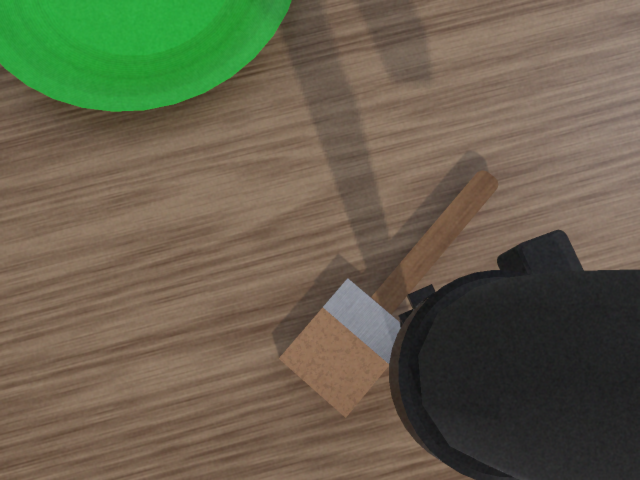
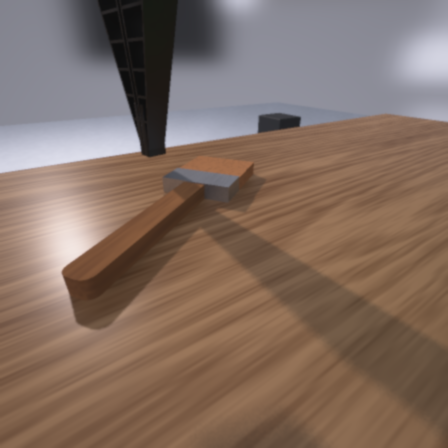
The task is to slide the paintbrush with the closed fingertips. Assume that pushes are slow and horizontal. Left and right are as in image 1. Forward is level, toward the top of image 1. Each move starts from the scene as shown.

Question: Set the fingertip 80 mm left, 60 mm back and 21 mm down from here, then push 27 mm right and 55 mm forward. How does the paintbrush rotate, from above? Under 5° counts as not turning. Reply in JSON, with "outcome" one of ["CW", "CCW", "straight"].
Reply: {"outcome": "straight"}

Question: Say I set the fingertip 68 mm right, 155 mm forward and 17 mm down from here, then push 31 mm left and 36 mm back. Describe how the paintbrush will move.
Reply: It slides along with almost no turn.

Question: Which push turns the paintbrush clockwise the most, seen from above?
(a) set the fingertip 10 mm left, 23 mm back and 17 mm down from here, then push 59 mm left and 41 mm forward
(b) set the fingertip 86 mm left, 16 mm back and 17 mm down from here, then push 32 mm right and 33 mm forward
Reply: (a)

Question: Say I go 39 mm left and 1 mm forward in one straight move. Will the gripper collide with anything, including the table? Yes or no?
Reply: No
